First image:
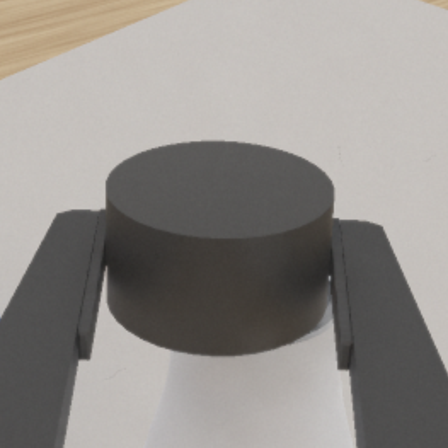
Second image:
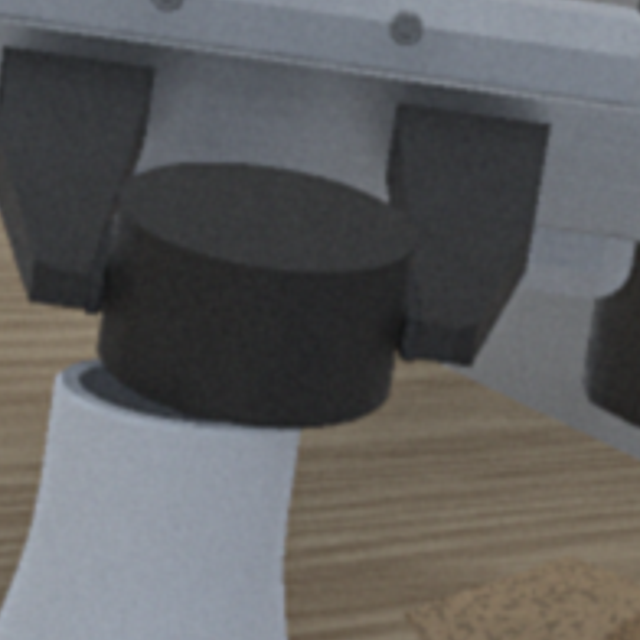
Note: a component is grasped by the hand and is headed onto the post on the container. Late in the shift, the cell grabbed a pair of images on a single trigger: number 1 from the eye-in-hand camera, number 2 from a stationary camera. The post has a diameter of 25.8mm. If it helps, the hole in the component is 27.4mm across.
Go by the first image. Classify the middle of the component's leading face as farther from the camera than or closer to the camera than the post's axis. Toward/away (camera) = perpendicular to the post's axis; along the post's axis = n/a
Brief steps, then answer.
The first image: lower end at [216, 296], post at [259, 286]
The second image: lower end at [243, 368], post at [179, 392]
Let g be the gap along the axis, d the offset away from the first image's camera, and s the offset to the right in the first image
s ≈ -6.1 mm
In the first image it looks -1.8 mm out along the axis: 0.8 g + 0.6 d + 0.01 s = -1.8
In the second image it looks 3.5 mm out along the axis: 0.96 g - 0.27 d + 0.01 s = 3.5
Solving: g = 2.1 mm, d = -5.7 mm
=> closer
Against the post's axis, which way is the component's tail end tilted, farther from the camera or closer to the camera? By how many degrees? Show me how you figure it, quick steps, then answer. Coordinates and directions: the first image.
Lower end at [216, 296]
10 mm back along its center line: [218, 234]
If it were straight, that would be at [218, 238]
The difference has a component of 5.2 px farther from the camera
At about 4.14 px/mm, that's 5.2 / 4.14 = 1.3 mm
Its tail end leans asin(1.3 / 10) = 7° that way, so its lower end points closer to the camera
=> farther, 7°
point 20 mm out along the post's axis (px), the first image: [266, 170]
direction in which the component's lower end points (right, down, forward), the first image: [-0.03, 0.92, 0.39]
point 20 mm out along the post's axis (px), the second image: [206, 206]
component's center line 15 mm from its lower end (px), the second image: [264, 236]
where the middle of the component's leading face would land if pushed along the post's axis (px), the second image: [240, 386]
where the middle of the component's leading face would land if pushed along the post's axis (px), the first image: [216, 308]
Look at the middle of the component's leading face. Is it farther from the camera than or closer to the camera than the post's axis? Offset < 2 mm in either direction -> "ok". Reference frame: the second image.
farther
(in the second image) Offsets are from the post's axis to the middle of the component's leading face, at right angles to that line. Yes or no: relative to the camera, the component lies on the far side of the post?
Yes
